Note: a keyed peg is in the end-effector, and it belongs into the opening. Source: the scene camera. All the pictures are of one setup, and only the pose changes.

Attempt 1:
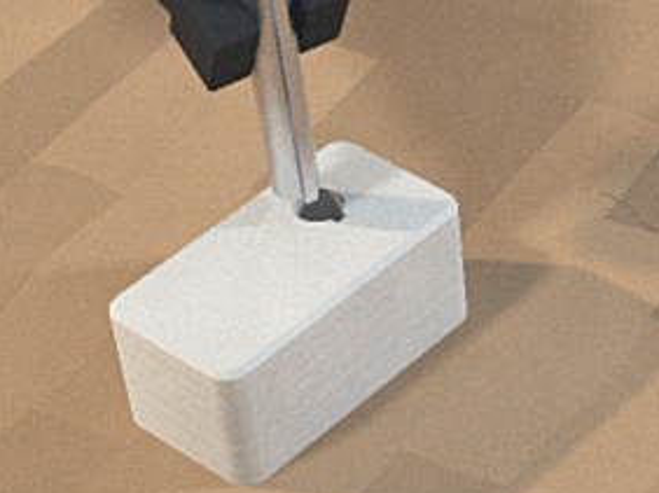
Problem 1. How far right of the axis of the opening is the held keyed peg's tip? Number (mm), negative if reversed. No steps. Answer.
-4

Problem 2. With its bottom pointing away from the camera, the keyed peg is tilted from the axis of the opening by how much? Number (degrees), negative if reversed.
-1

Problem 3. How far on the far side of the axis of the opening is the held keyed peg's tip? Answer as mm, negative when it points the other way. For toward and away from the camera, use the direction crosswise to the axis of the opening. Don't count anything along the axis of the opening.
+1

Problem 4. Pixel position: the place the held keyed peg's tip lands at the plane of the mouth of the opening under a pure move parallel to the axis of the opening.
(298, 204)

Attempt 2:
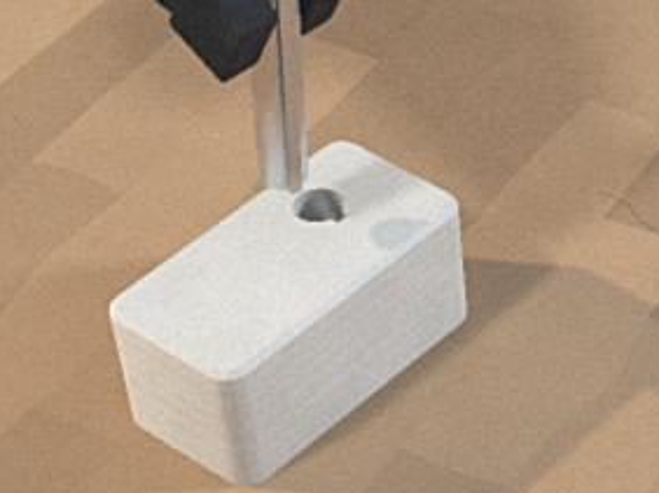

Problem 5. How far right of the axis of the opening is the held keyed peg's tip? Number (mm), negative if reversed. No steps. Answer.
-6

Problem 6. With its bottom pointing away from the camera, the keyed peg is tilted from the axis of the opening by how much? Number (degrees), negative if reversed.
-1

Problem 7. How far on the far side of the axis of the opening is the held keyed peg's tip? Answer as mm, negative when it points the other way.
-5

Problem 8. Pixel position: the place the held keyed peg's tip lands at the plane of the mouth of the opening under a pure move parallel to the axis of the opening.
(290, 224)

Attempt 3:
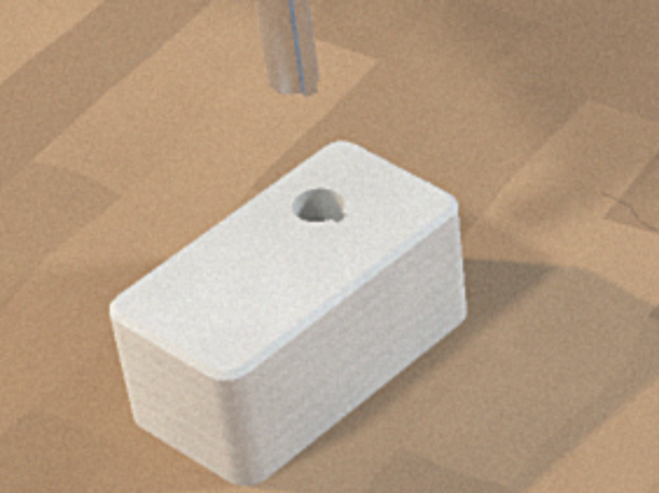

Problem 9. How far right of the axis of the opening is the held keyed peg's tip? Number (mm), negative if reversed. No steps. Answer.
-1

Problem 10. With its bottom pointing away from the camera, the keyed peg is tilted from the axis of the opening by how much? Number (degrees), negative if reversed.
0

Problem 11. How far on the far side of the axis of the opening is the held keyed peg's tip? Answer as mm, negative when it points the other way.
-1

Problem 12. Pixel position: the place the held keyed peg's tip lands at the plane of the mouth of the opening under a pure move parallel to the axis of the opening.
(311, 208)

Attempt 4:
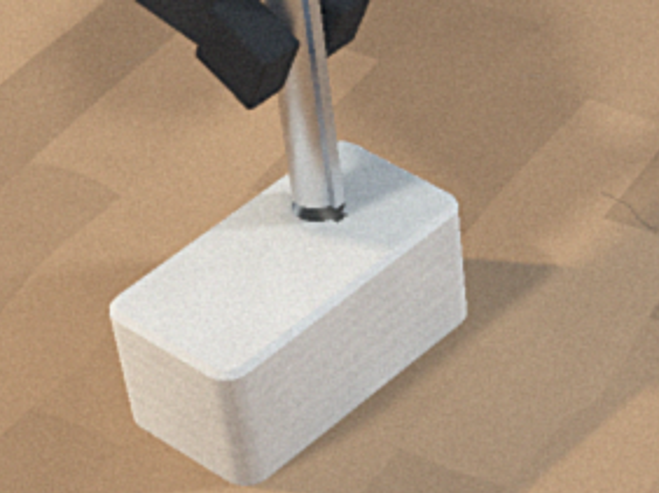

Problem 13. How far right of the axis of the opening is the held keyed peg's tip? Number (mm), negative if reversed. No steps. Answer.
0

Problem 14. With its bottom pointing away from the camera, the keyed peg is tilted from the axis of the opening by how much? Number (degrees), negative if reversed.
0

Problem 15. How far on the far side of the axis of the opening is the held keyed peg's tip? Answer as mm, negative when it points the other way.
0

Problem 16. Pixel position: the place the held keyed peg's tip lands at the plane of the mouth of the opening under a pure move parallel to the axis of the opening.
(318, 205)

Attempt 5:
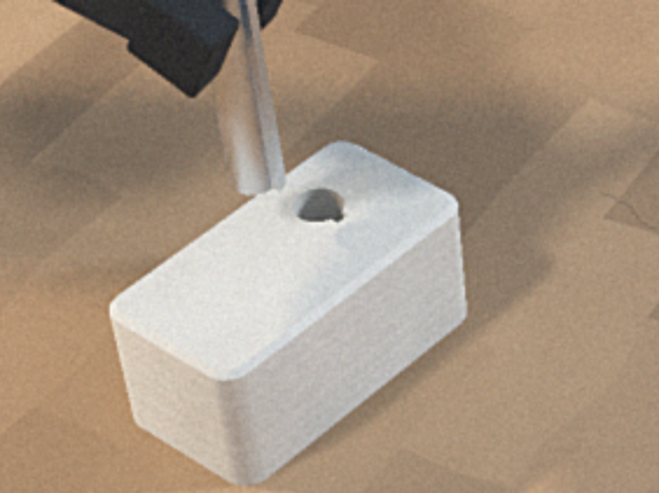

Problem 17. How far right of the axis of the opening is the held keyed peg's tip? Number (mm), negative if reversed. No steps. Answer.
-11

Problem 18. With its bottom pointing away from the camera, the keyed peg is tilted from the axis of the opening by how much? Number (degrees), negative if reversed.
0

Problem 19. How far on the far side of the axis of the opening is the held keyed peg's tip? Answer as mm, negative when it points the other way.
-4

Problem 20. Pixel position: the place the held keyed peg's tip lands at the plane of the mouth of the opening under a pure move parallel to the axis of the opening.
(262, 226)

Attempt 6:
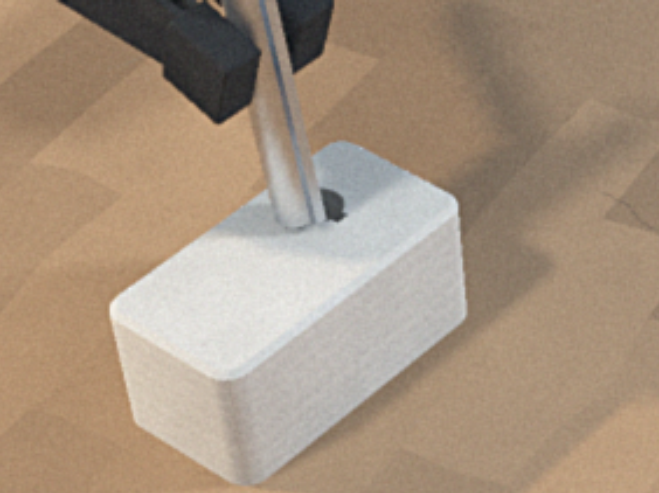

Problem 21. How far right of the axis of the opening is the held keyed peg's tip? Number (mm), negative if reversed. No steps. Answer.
-4

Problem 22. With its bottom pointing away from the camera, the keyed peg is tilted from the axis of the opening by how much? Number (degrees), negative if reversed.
-5

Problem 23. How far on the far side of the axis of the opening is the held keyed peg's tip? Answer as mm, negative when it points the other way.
-3

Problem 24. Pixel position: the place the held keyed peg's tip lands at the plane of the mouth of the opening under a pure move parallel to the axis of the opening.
(299, 217)
